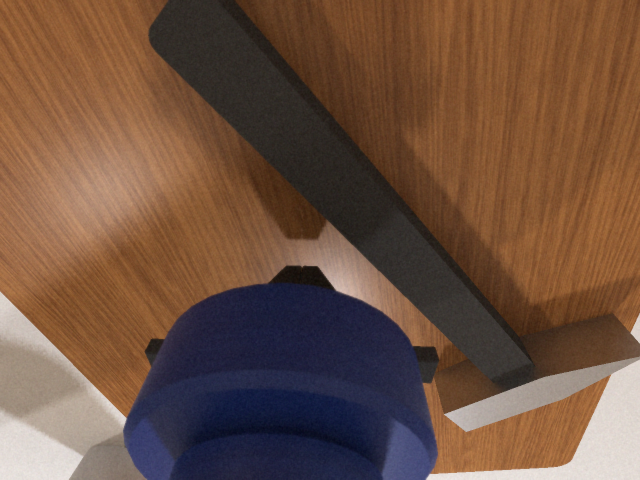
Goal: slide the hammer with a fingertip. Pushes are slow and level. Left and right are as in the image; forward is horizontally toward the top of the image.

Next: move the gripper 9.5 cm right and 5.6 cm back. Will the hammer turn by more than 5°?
Yes.

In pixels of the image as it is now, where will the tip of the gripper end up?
(484, 353)
